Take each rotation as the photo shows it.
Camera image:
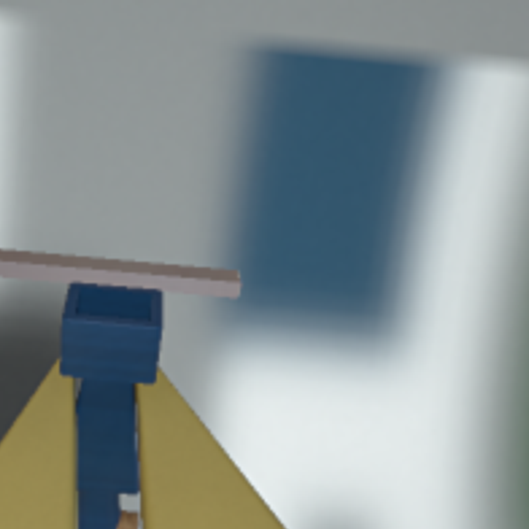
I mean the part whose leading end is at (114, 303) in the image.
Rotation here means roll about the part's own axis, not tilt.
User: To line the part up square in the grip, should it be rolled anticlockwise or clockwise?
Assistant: anticlockwise

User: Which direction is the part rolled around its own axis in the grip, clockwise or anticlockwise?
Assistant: clockwise
